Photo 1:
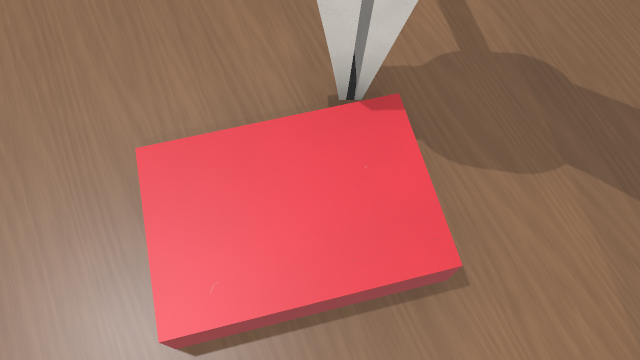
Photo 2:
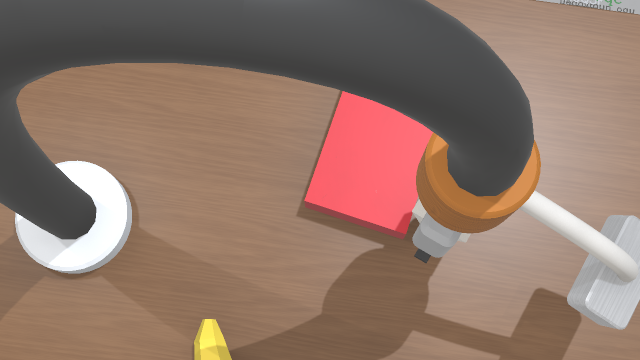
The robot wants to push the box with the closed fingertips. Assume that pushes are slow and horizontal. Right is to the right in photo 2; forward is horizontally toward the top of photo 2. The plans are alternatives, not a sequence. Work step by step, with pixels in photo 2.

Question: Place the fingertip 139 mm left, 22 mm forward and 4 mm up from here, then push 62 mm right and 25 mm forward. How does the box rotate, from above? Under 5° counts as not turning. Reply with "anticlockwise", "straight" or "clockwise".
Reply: Center of mass: (377, 151)
Path: (263, 199) to (339, 169)
Looking along the push, its line passes 2 mm right of the center of mass.
The fingertip meets that side 41° from head-on, so it slides along it, and the force ends up right of the center of mass.
That turns it counterclockwise.
Answer: anticlockwise

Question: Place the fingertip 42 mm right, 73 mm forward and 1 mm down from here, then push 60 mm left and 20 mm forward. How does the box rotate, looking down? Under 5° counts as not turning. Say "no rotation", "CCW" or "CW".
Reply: Center of mass: (377, 151)
Path: (482, 139) to (409, 116)
Looking along the push, its line passes 39 mm right of the center of mass.
Pushing on the right turns it counterclockwise.
Answer: CCW

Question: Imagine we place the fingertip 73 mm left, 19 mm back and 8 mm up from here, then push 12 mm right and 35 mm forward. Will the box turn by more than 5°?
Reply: Center of mass: (377, 151)
Path: (345, 247) to (359, 205)
The line of the push goes through the center of mass.
That leaves almost no lever to turn it.
Answer: No

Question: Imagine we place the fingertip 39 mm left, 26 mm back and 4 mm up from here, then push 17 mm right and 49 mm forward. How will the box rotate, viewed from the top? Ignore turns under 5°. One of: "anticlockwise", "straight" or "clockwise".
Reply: Center of mass: (377, 151)
Path: (387, 258) to (406, 197)
Looking along the push, its line passes 34 mm right of the center of mass.
Pushing on the right turns it counterclockwise.
Answer: anticlockwise

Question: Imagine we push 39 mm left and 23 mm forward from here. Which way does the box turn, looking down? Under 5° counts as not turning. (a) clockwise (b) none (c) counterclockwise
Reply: Center of mass: (377, 151)
Path: (435, 226) to (385, 198)
Looking along the push, its line passes 29 mm left of the center of mass.
Pushing on the left turns it clockwise.
Answer: a
